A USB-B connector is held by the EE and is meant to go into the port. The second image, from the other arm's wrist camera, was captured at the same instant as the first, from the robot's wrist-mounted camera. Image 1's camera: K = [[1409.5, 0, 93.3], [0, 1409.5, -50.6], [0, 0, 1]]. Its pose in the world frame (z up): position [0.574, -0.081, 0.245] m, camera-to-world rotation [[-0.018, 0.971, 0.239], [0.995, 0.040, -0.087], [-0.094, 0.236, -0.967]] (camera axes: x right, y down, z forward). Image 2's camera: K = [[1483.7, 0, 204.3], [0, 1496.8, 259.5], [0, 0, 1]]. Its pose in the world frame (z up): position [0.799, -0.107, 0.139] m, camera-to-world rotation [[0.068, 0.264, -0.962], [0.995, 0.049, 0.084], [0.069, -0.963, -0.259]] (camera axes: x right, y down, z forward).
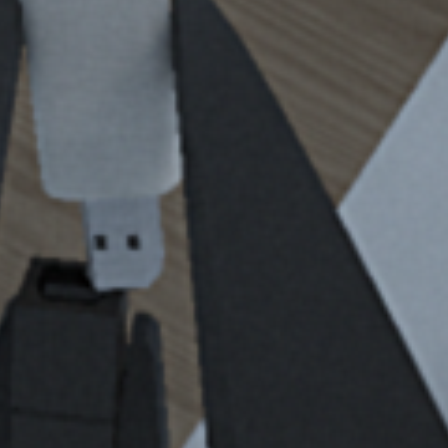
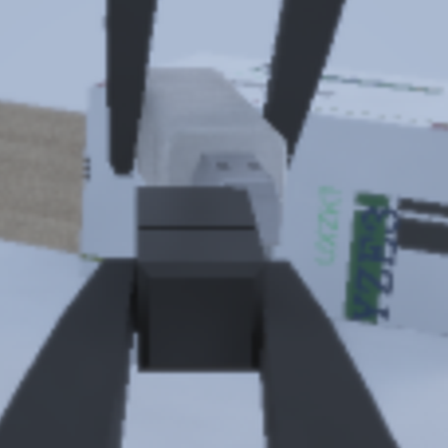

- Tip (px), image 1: (125, 272)
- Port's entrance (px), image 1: (72, 285)
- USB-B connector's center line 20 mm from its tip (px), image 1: (107, 104)
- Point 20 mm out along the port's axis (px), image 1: (77, 122)
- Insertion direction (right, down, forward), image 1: [-0.03, 0.95, 0.31]
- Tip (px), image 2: (246, 213)
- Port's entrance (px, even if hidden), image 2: (191, 236)
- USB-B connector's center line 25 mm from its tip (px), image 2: (204, 153)
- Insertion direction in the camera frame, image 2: [0.05, 0.33, -0.94]
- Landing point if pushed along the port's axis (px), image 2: (249, 222)
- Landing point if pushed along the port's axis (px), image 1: (124, 298)
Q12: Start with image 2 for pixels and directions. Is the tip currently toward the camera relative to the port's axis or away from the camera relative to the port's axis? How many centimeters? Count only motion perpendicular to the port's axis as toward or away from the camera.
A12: 0.0 cm
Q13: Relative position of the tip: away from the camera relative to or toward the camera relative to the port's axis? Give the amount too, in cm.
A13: 0.0 cm
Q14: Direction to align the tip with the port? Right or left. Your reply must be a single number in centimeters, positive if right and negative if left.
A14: -0.6
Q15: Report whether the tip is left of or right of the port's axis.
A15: Right
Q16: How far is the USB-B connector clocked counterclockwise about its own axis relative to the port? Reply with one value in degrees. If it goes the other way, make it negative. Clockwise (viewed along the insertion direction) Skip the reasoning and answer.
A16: +2
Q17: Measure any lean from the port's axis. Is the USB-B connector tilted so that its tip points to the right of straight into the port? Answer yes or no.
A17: yes
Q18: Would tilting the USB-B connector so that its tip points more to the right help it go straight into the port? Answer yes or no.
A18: no
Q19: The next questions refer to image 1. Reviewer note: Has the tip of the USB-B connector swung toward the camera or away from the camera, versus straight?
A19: The tip has swung 2° toward the camera.
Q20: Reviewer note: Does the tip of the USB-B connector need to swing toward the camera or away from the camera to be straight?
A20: The tip needs to swing 2° away from the camera.
